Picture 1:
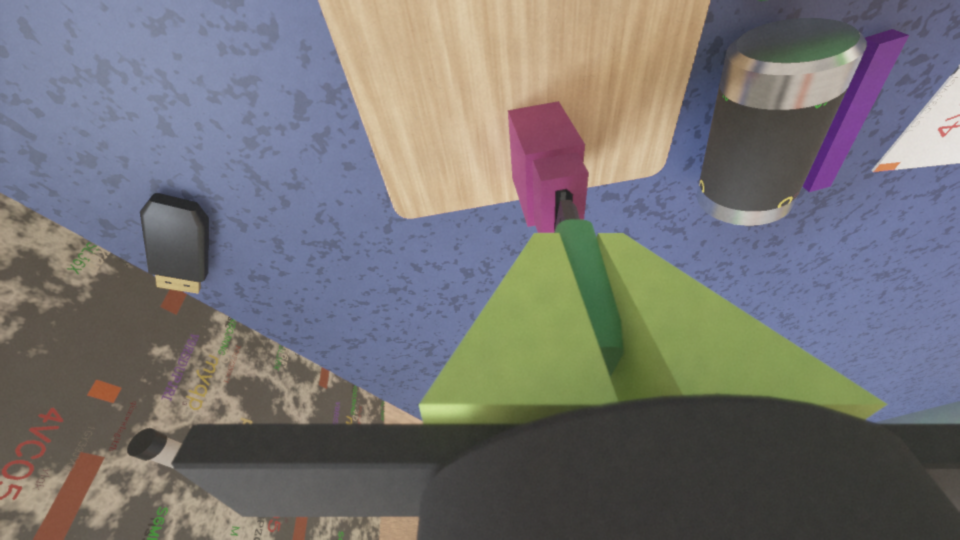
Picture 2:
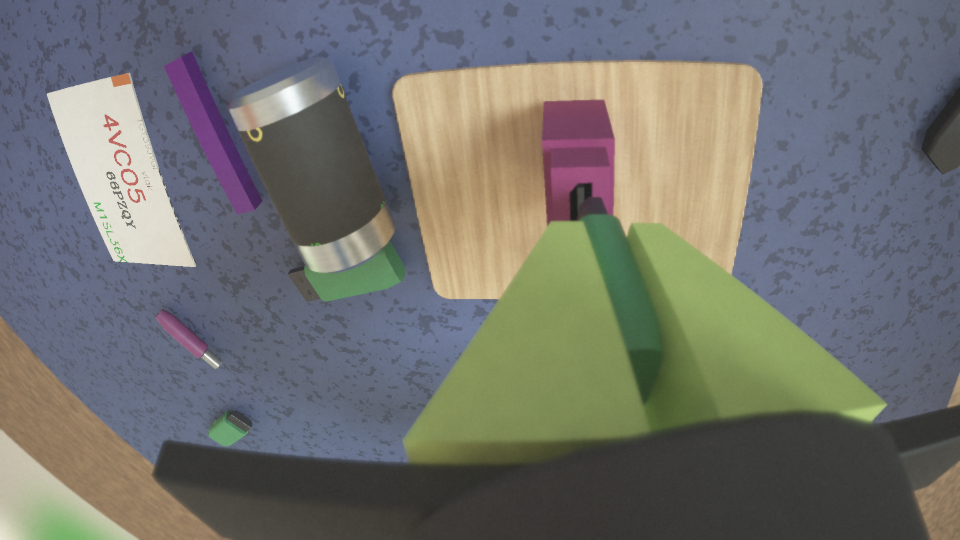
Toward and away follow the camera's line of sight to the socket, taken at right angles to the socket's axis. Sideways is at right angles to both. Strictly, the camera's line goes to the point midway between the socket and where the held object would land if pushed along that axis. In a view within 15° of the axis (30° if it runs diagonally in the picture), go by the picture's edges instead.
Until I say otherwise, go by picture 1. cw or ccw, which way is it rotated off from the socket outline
cw

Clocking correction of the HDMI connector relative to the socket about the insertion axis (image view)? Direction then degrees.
CCW 7 deg

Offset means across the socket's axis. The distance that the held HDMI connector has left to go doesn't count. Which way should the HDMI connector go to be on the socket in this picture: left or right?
right

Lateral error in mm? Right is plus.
-0.8 mm

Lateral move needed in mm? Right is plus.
0.8 mm

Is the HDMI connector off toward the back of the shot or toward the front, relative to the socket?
Toward the front

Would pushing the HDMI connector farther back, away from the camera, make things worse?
No

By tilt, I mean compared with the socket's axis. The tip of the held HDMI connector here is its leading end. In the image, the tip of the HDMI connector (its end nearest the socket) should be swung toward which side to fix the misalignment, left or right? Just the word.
left

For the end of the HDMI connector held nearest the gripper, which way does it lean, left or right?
left
